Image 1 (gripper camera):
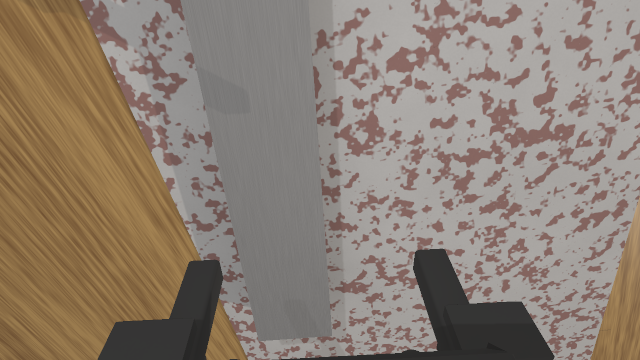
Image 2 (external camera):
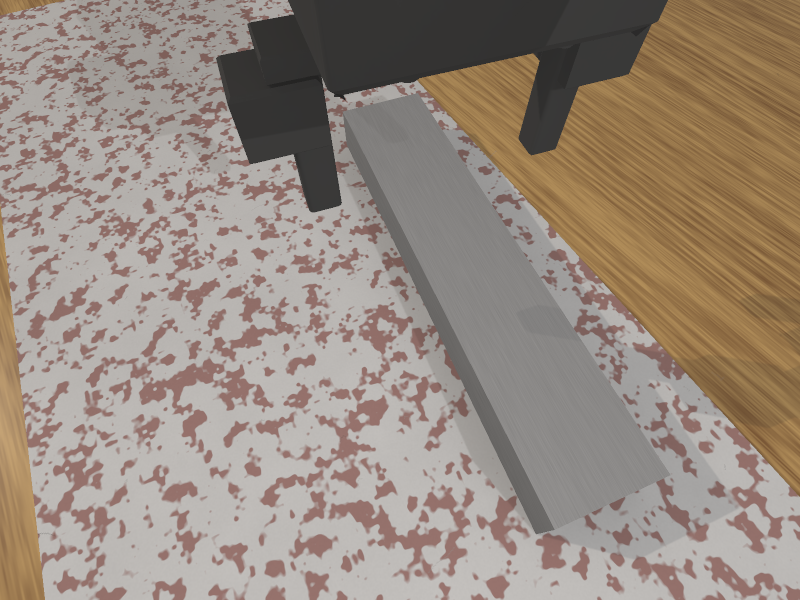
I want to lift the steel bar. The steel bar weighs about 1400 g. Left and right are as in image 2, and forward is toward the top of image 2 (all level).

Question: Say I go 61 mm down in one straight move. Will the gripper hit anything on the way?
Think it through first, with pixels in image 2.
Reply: Path of the gripper's tip: (434, 172) to (425, 279)
Height above the table: 69 mm to 8 mm
After 49 mm, a finger hits the steel bar at (508, 231).
Answer: Yes
